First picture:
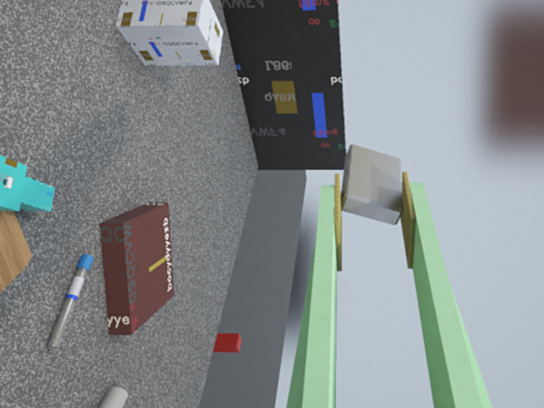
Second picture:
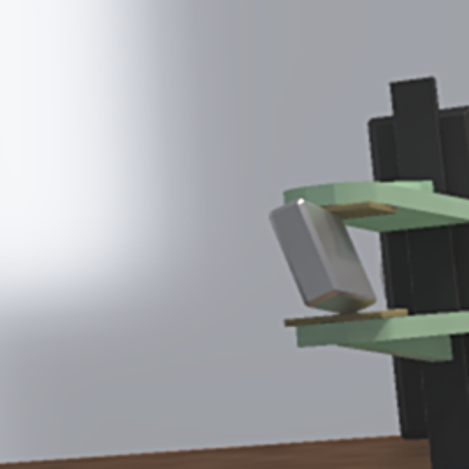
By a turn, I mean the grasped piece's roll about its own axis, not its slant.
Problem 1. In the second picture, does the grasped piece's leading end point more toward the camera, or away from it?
toward
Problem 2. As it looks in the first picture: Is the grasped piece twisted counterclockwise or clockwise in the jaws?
clockwise
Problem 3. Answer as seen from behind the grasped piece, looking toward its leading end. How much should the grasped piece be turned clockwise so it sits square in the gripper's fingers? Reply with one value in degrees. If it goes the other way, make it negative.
-19
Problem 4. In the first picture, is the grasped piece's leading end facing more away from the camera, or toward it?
away
